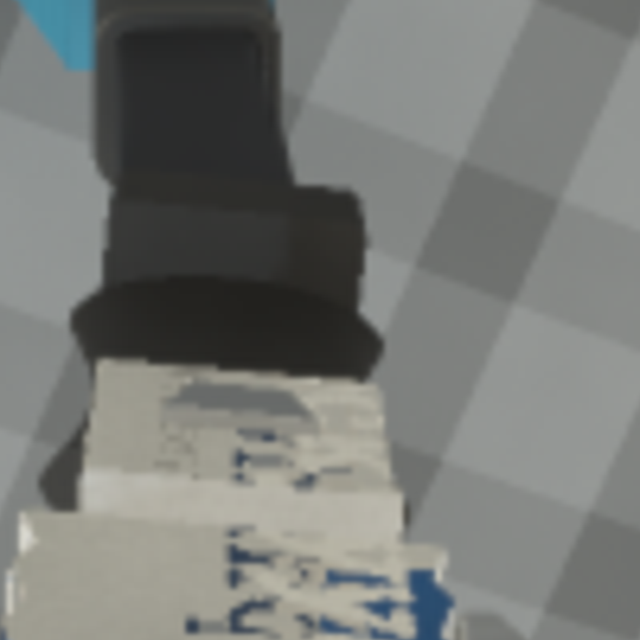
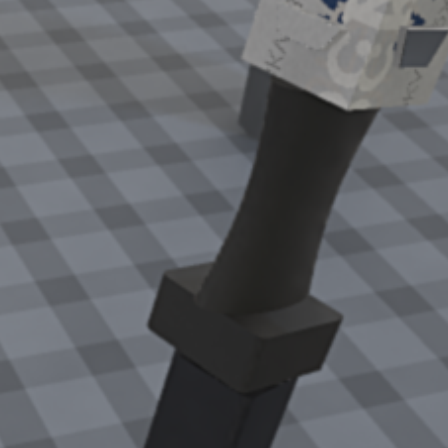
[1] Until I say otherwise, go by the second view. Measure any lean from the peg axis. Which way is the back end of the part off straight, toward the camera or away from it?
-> Away from the camera, by 3°.

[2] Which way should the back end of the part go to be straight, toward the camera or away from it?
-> Toward the camera, by 3°.

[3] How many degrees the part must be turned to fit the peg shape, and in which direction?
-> 6° counterclockwise

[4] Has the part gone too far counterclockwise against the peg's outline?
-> No

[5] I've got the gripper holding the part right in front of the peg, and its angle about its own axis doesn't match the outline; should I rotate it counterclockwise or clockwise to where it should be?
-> Rotate it 6° counterclockwise.

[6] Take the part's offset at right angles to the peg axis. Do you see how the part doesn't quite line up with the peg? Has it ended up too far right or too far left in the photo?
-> It's ended up too far left.

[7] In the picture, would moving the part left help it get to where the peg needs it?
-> No
